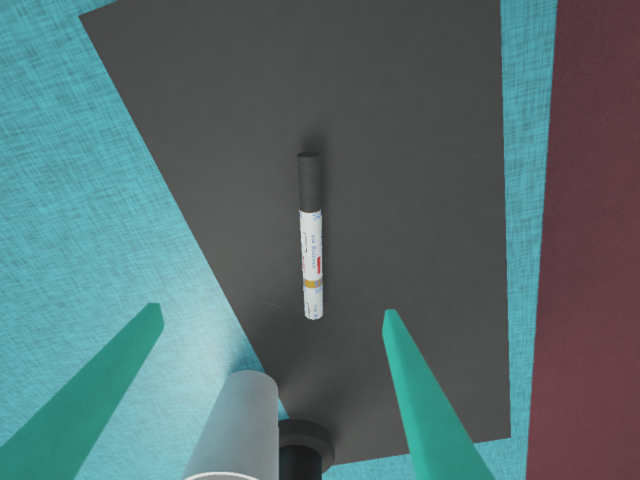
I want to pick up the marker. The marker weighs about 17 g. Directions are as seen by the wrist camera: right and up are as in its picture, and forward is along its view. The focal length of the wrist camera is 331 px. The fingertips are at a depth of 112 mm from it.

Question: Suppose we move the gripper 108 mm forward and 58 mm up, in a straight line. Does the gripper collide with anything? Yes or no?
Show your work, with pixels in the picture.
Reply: Path of the gripper's tip: (273, 317) to (296, 192)
Height above the table: 149 mm to 27 mm
Nothing is in the way.
Answer: No

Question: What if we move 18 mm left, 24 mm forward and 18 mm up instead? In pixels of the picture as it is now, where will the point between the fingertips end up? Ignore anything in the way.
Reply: (239, 260)

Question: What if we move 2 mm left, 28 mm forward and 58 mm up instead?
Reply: (277, 164)

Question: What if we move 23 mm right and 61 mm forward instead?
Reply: (334, 290)

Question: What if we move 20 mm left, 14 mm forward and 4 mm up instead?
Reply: (225, 299)
